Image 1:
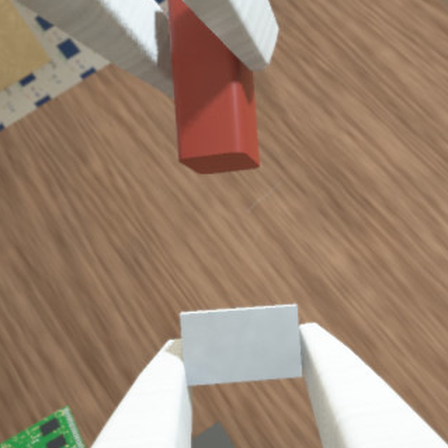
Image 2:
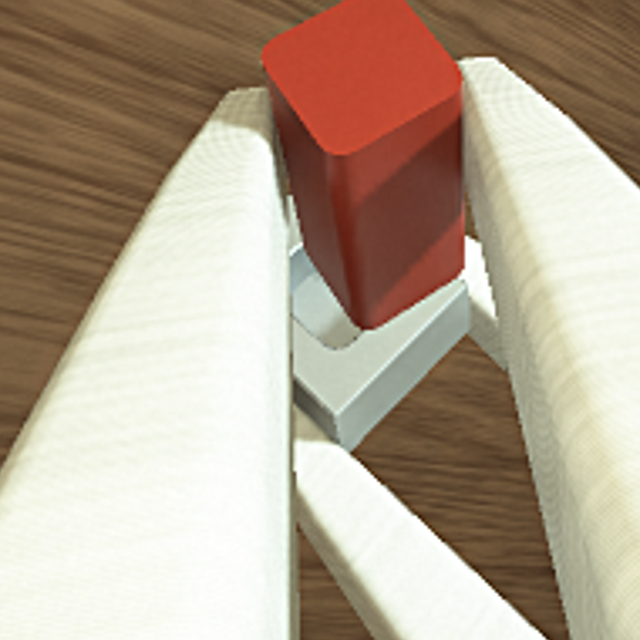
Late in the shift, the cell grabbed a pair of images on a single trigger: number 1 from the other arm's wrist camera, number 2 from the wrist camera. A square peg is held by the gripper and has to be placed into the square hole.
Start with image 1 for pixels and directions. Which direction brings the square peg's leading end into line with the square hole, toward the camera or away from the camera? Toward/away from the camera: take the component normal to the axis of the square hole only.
away
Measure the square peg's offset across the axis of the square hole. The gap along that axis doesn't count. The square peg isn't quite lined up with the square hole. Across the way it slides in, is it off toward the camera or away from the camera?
toward
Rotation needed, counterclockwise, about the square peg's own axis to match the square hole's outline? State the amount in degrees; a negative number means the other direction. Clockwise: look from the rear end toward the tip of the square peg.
+12.6
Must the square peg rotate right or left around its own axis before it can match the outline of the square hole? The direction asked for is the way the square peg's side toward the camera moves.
right
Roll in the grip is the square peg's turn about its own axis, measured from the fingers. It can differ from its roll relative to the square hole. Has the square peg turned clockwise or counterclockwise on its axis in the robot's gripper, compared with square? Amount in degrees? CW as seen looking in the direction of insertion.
counterclockwise, 25.3°
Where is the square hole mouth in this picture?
[247, 307]
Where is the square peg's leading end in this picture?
[220, 163]
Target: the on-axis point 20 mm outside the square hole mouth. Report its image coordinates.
[241, 226]
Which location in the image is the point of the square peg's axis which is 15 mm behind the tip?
[215, 96]
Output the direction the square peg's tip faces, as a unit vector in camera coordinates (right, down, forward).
[0.07, 1.00, -0.01]
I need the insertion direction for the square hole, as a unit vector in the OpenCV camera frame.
[0.07, 1.00, -0.01]
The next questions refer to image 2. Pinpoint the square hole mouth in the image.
[338, 279]
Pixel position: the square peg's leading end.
[383, 252]
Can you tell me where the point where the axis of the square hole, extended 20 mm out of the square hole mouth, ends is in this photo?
[326, 211]
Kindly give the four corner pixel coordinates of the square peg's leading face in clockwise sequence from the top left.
[295, 237], [403, 173], [473, 267], [362, 338]
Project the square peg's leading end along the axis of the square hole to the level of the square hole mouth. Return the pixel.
[396, 358]
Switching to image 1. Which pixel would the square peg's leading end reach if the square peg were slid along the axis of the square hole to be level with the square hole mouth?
[231, 308]
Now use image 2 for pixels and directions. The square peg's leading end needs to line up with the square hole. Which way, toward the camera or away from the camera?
away
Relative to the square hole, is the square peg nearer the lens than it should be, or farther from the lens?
Nearer
